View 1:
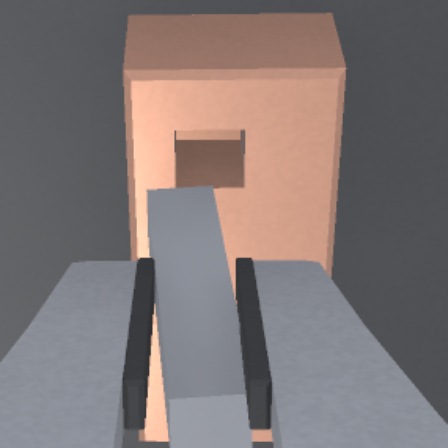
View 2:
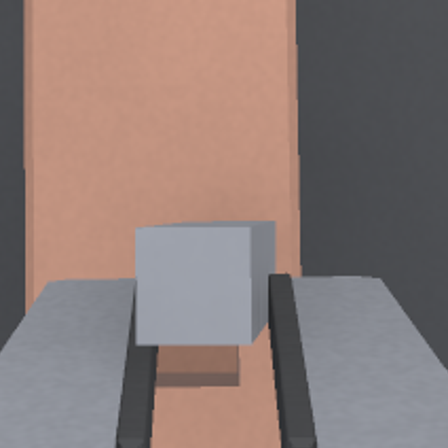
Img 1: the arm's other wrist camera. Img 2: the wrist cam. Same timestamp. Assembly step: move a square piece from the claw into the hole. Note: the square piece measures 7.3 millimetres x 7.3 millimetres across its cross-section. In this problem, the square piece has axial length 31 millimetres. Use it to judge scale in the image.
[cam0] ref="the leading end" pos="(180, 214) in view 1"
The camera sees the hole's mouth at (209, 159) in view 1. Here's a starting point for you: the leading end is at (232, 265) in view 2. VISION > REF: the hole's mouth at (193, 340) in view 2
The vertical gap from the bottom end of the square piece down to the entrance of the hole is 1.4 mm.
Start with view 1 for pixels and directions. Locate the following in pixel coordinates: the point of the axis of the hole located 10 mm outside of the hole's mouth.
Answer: (211, 213)
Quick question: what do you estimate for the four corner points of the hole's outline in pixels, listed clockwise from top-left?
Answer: (174, 130), (245, 129), (244, 188), (175, 188)
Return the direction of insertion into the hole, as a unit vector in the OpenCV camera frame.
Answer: [0.03, -0.51, 0.86]
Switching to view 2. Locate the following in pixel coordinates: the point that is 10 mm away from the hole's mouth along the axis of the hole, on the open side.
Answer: (192, 353)
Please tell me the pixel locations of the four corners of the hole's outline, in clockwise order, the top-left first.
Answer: (147, 295), (238, 294), (239, 386), (148, 387)
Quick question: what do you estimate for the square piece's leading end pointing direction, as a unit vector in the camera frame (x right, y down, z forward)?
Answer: [0.13, 0.08, 0.99]
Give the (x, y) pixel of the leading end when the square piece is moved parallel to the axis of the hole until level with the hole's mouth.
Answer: (232, 264)
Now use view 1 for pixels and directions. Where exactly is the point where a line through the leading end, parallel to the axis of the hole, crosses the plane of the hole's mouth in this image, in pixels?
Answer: (180, 206)
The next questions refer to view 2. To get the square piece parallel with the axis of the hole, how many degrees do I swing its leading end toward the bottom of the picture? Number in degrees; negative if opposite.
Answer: 0
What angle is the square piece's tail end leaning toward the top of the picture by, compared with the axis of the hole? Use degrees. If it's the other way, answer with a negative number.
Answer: 0
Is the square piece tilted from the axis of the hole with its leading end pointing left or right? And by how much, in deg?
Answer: 5° right
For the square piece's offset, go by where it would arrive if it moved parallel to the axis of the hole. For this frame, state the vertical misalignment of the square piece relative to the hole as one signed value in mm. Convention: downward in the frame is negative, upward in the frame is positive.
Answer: +6 mm
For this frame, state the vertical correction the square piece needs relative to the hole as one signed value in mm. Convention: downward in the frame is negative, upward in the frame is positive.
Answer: -6 mm
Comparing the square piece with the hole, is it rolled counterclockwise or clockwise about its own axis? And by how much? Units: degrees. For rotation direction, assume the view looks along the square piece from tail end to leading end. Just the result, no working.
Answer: 0°
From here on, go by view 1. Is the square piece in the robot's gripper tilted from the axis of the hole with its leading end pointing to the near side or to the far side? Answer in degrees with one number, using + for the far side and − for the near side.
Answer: -1
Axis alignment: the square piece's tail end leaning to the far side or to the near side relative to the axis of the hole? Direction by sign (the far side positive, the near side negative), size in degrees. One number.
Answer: 1
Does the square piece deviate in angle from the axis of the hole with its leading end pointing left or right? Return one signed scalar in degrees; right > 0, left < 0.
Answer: -5
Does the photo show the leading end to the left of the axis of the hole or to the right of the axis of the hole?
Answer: left
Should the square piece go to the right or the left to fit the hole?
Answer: It should go to the right.
